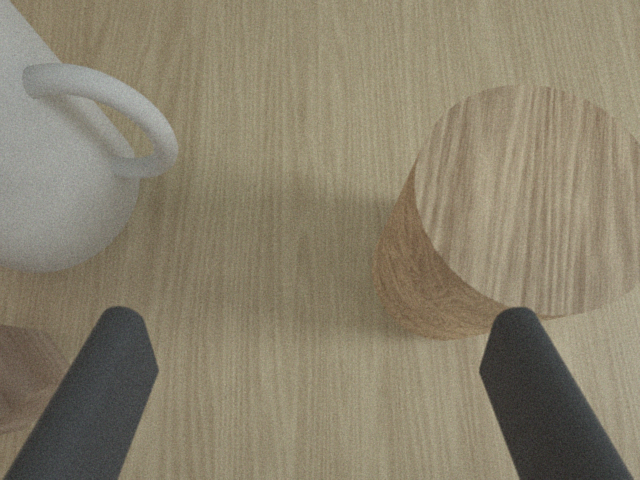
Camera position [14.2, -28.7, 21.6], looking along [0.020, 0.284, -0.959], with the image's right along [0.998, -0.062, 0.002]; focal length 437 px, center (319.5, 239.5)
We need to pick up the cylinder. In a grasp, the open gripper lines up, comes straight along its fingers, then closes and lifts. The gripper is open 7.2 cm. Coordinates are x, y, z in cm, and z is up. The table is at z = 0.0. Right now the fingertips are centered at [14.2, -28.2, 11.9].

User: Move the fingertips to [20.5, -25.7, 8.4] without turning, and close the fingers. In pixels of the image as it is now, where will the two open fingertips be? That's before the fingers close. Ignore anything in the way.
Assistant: [398, 258] and [628, 258]

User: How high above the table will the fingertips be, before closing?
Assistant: 8.4 cm

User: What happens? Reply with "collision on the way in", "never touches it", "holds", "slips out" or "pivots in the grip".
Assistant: holds

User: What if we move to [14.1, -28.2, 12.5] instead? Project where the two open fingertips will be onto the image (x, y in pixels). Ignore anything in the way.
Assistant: [137, 343] and [492, 343]
